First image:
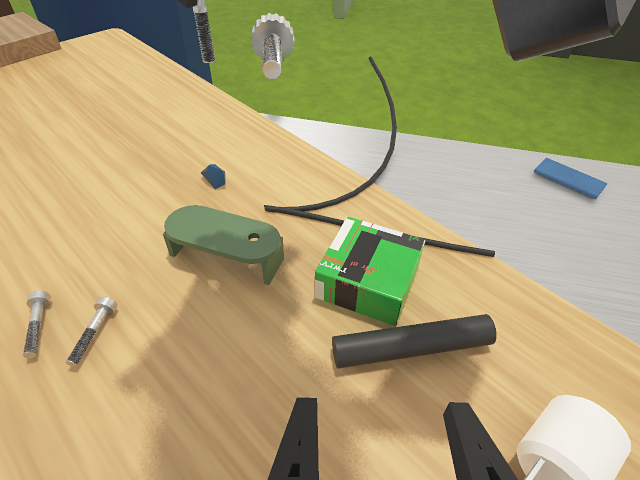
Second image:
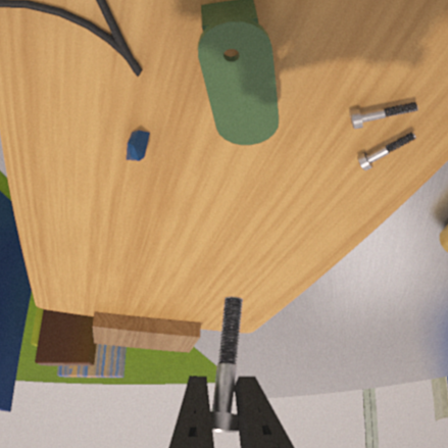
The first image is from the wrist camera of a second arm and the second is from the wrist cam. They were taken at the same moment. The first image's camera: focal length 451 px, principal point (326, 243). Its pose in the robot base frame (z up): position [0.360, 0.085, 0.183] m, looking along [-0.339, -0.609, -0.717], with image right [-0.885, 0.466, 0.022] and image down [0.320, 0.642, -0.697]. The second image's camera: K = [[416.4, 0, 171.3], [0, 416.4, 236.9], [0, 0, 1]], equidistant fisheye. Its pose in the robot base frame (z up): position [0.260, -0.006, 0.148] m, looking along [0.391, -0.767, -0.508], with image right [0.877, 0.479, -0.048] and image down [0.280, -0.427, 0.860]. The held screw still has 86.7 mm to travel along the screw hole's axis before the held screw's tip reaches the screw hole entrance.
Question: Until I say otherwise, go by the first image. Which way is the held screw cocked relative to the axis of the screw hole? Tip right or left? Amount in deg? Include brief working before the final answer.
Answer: Tip at (209, 61)
10 mm back along its center line: (204, 33)
If it were straight, that would be at (204, 34)
The difference has a component of 0.4 px left
At about 2.79 px/mm, that's 0.4 / 2.79 = 0.1 mm
Its back end leans asin(0.1 / 10) = 1° that way, so its tip points right
Final answer: 1° right

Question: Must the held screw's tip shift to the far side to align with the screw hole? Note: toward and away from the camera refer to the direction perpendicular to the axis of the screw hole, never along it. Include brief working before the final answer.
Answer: The first image: tip at (209, 61), screw hole at (253, 237)
The second image: tip at (233, 298), screw hole at (231, 55)
Let g be the gap along the axis, d the offset away from the first image's camera, and s the offset to the right in the first image
s ≈ -7.6 mm
In the first image it looks 68.7 mm out along the axis: 0.71 g + 0.7 d + 0.02 s = 68.7
In the second image it looks -3.5 mm across the axis (right is positive): -0.8 d - 0.59 s = -3.5
Solving: g = 87.1 mm, d = 10.0 mm
Final answer: No

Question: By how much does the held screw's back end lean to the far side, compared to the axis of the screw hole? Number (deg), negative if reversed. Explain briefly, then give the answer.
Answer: Tip at (209, 61)
10 mm back along its center line: (204, 33)
If it were straight, that would be at (204, 34)
The difference has a component of 1.5 px to the far side
At about 1.06 px/mm, that's 1.5 / 1.06 = 1.4 mm
Its back end leans asin(1.4 / 10) = 8° that way, so its tip points to the near side
Final answer: 8
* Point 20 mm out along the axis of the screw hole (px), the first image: (249, 207)
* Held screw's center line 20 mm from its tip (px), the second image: (225, 376)
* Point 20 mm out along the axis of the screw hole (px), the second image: (234, 89)
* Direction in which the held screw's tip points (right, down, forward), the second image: [0.14, -0.91, 0.40]
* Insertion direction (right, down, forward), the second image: [0.05, -0.86, 0.51]
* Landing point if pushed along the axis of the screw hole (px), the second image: (224, 81)
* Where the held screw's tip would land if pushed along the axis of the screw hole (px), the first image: (236, 225)
